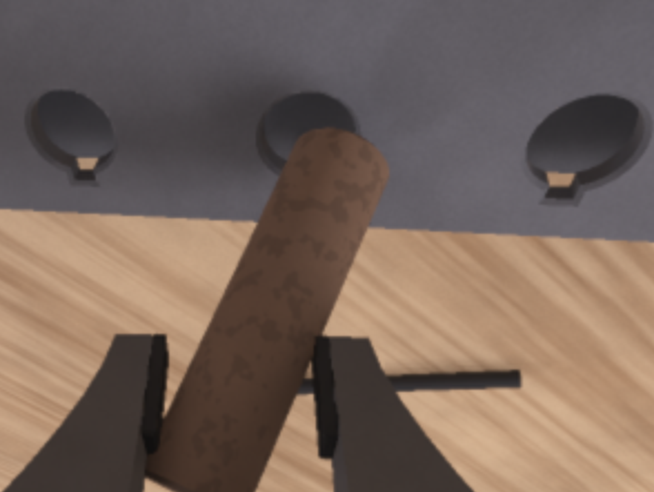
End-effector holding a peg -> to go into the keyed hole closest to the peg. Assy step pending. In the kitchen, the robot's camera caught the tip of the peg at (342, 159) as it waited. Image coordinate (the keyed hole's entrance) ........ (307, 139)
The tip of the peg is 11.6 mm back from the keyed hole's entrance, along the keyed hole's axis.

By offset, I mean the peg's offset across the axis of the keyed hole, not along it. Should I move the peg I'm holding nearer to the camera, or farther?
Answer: I should move it farther.
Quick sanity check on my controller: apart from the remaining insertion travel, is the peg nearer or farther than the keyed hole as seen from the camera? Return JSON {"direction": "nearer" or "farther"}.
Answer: {"direction": "nearer"}
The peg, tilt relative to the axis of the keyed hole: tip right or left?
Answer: right
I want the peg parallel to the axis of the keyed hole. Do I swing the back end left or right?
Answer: right
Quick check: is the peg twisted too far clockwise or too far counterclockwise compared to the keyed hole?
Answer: clockwise
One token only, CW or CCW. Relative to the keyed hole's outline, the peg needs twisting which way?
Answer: CCW
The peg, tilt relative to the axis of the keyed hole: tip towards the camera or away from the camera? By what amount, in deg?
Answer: towards, 21.2 degrees
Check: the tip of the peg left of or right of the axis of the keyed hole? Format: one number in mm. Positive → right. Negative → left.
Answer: +7
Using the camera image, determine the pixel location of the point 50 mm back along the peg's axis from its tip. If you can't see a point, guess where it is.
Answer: (233, 400)
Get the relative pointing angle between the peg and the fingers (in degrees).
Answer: 30.5 degrees
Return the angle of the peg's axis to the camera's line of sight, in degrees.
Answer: 55.0 degrees
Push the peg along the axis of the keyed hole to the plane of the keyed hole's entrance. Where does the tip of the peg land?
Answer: (344, 126)
